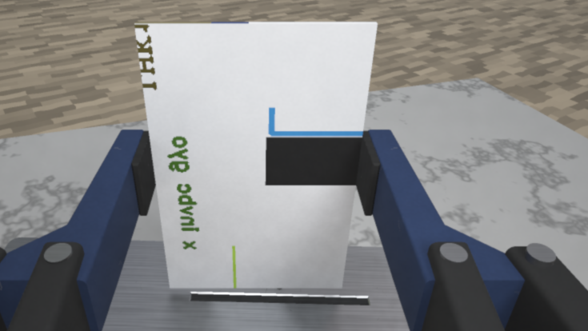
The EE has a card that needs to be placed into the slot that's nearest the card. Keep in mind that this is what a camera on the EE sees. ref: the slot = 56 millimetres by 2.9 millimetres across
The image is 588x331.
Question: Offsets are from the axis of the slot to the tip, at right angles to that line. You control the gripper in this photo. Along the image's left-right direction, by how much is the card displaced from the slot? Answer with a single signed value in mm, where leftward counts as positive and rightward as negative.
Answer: +7.8 mm
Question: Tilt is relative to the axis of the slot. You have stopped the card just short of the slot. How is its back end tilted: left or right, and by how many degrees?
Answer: Left, 2°
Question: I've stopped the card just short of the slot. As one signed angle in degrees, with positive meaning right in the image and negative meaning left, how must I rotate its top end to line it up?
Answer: 2°
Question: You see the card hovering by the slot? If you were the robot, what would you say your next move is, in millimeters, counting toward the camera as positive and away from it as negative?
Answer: +1.1 mm
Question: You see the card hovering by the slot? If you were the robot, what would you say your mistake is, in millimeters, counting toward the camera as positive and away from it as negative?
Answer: -1.1 mm
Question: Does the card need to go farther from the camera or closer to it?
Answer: Closer to the camera, by 1.1 mm.
